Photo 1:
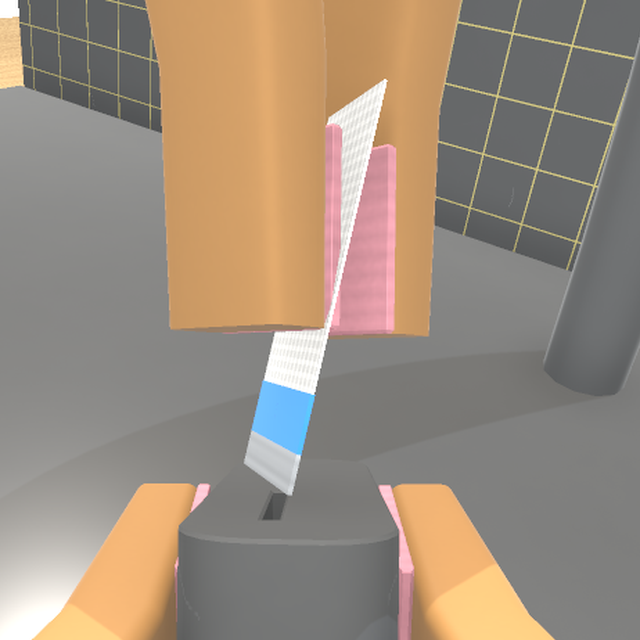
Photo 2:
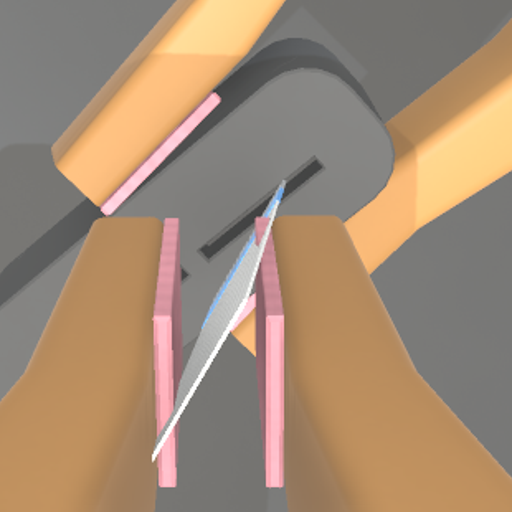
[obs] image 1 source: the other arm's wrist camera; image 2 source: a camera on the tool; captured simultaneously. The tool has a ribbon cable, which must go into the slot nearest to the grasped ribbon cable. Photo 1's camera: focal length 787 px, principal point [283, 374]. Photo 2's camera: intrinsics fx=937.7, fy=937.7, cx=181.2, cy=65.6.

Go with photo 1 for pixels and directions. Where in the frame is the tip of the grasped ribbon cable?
[265, 477]
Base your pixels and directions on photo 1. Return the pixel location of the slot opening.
[275, 503]
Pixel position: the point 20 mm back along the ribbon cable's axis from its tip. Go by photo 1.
[307, 295]
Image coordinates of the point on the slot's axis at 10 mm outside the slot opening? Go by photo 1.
[277, 406]
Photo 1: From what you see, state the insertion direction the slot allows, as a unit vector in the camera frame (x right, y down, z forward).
[-0.01, 1.00, 0.00]
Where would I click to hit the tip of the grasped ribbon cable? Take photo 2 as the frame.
[249, 240]
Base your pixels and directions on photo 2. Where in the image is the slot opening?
[260, 210]
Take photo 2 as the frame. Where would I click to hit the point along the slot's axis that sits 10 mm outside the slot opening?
[265, 246]
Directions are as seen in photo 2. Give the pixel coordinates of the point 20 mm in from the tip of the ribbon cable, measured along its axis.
[228, 297]
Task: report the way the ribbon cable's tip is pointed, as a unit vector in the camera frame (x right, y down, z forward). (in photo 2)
[0.18, -0.10, 0.98]
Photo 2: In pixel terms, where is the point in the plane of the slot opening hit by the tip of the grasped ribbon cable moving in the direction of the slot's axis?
[249, 232]
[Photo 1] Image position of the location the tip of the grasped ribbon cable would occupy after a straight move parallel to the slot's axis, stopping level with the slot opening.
[265, 498]
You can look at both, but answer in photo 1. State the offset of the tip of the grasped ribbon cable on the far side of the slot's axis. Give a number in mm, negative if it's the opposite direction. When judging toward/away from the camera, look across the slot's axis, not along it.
3.1
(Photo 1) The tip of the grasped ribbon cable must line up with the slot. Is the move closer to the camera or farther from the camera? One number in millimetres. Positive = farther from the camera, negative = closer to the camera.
-3.1
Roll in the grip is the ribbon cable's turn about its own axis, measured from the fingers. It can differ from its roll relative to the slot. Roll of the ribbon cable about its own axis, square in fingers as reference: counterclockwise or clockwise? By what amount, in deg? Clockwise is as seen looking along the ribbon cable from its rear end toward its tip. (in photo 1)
29.6 degrees clockwise
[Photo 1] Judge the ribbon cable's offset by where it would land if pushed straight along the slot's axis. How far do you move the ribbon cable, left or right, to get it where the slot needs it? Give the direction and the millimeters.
1.1 mm right
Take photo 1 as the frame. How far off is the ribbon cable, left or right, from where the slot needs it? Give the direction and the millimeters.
1.1 mm left
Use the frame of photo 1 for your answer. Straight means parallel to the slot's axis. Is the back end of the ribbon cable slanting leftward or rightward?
It slants rightward.
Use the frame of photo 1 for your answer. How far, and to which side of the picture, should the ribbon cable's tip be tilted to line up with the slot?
12.4° to the right
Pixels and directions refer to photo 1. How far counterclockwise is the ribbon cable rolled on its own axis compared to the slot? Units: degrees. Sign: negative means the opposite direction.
20.3
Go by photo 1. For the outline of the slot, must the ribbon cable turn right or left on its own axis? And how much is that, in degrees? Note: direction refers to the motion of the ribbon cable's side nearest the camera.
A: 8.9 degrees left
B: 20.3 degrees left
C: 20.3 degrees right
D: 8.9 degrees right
B
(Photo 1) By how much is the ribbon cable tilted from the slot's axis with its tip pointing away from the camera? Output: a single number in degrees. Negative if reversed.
0.4
